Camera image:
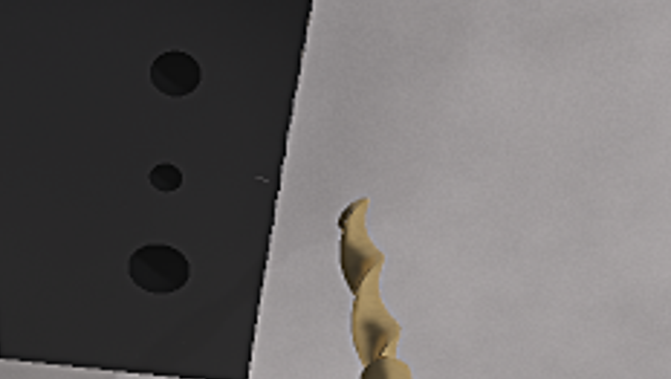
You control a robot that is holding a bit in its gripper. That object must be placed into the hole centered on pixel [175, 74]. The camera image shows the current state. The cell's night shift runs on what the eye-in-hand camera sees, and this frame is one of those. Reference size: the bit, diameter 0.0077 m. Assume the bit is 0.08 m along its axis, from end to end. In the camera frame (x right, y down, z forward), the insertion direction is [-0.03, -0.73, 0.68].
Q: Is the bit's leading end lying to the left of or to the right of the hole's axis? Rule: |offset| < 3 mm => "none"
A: right

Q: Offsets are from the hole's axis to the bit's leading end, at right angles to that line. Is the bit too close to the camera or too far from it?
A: Too far

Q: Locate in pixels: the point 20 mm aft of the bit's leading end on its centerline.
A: (366, 277)

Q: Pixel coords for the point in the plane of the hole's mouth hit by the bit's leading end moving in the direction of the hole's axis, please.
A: (353, 208)

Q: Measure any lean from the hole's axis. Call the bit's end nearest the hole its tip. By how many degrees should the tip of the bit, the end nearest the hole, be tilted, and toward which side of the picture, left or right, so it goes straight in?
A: 4.3° to the right

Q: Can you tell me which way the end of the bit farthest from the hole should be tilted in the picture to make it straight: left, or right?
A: Left

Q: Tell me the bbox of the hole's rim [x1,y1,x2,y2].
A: [150, 51, 201, 96]

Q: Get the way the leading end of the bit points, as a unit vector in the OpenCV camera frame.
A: [-0.11, -0.72, 0.69]

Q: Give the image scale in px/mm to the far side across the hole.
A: 5.3

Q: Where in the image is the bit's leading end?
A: (353, 212)

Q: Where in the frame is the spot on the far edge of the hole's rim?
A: (174, 96)

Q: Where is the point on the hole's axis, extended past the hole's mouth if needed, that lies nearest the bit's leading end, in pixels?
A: (174, 78)

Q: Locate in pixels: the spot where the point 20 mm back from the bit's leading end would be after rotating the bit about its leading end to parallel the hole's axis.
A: (356, 279)

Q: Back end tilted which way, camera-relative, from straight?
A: Toward the camera.

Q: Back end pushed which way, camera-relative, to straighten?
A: Away from the camera.
